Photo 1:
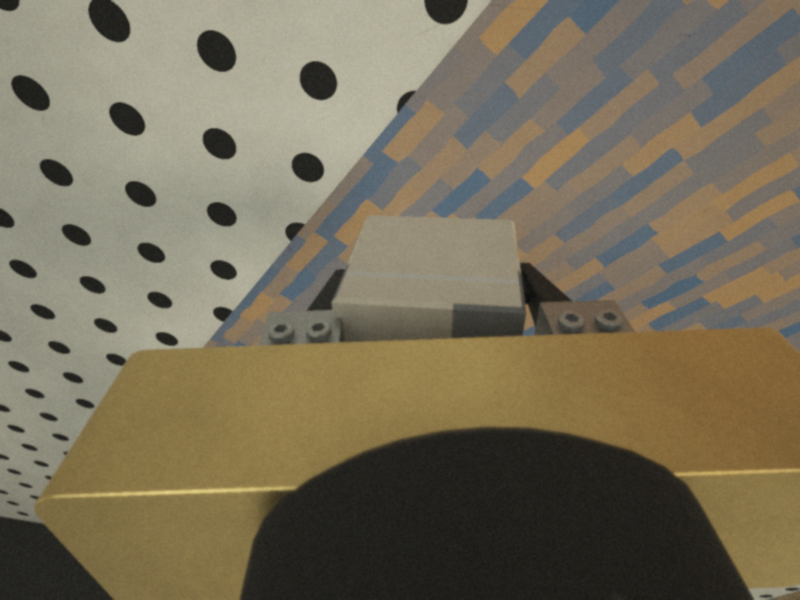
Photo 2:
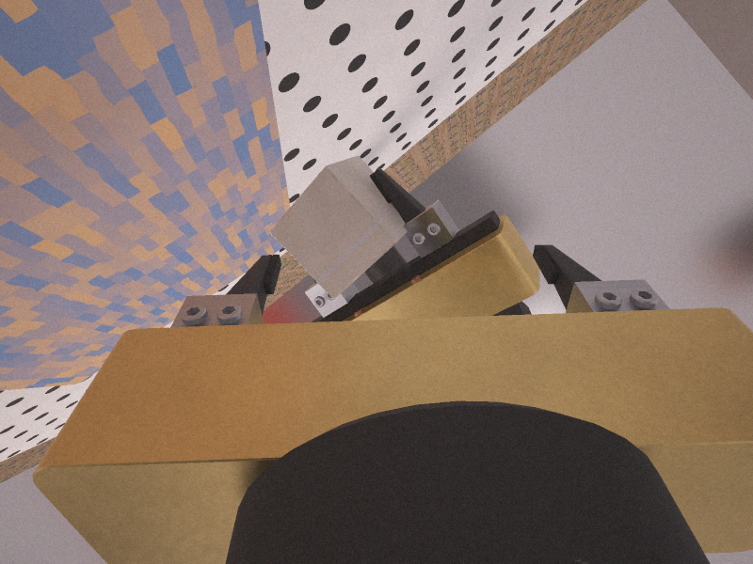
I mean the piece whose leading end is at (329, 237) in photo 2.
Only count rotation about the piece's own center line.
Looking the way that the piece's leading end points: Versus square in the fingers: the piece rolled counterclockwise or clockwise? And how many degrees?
9° clockwise
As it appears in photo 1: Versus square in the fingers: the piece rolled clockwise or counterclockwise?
clockwise
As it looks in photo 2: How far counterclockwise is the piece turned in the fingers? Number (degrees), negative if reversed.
9
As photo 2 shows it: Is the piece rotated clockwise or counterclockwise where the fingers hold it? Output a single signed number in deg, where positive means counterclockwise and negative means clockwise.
9
